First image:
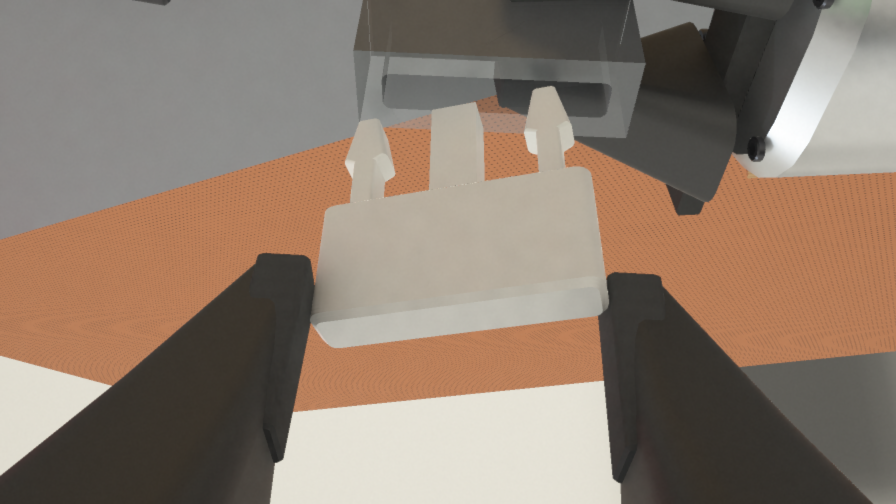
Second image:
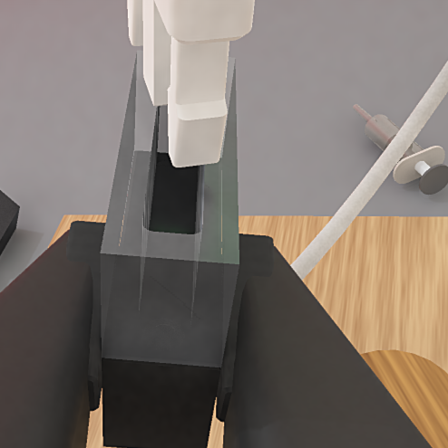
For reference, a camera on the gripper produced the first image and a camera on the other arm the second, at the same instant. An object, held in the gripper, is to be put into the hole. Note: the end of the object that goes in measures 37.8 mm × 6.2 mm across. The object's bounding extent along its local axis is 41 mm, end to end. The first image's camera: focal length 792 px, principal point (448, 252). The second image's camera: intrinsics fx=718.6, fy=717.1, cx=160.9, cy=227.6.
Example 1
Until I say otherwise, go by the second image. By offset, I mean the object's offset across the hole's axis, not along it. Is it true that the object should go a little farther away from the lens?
No
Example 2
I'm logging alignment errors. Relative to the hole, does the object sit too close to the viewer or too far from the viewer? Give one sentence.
It sits too far from the viewer.
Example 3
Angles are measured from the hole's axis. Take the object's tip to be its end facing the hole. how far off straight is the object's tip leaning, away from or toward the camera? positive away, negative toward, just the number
+2°
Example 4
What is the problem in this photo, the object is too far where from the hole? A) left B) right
A
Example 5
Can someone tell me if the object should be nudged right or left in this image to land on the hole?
It should be nudged right.
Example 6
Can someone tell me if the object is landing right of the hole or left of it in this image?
It's landing left of it.
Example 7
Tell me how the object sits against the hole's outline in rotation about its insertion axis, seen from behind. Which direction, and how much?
Counterclockwise, 15 degrees
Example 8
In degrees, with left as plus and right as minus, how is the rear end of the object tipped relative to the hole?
+2°
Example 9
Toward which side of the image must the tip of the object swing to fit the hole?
Left
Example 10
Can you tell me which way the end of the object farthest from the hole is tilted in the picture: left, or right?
Left
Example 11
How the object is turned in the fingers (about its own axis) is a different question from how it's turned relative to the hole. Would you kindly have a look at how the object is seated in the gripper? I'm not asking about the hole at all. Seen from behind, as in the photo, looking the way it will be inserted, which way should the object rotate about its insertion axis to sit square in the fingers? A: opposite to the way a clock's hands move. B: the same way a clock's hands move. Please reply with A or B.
B
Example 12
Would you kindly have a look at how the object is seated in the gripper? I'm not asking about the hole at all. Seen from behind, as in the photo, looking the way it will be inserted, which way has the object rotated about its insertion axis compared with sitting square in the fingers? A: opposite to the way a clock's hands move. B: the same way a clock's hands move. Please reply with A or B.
A
